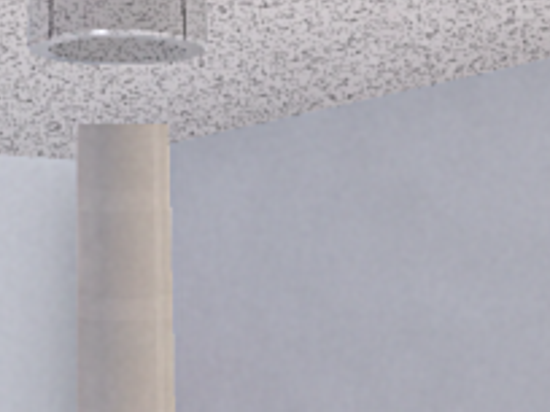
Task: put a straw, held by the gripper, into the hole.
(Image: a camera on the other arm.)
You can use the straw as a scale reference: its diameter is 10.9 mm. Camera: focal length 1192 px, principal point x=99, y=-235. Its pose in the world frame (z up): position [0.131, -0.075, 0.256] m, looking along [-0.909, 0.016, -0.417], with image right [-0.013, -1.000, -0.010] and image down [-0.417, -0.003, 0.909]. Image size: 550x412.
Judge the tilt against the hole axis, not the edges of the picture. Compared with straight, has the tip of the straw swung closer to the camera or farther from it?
closer
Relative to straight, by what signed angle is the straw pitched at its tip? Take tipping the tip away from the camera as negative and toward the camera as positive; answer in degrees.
+5°
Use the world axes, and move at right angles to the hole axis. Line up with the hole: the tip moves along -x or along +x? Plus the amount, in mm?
+x, 2.0 mm
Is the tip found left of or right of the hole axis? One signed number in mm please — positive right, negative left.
0.6
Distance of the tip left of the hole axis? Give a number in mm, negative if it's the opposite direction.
-0.6
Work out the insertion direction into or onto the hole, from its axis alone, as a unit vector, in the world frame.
[0.02, 0.00, -1.00]
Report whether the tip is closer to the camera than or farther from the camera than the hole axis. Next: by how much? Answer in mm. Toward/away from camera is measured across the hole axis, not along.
Farther, 2.0 mm
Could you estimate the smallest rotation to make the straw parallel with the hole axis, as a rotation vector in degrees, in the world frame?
[-1, 5, 0]
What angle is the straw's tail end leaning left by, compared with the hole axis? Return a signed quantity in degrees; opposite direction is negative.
-1
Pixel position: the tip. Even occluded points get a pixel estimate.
x=122, y=124
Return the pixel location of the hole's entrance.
x=117, y=50
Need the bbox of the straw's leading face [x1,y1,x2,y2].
[77, 123, 168, 125]
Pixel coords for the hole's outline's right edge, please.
x=186, y=50
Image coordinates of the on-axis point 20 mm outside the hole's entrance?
x=117, y=229
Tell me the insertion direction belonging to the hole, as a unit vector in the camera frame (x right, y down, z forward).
[0.01, -0.92, 0.40]
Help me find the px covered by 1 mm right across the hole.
8.3
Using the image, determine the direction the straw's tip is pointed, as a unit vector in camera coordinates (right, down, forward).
[0.00, -0.95, 0.31]
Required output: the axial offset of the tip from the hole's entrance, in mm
8.3 mm
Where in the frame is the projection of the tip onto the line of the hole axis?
x=117, y=122
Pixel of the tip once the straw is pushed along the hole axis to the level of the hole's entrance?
x=122, y=53
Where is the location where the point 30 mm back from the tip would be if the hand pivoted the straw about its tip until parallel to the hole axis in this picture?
x=123, y=410
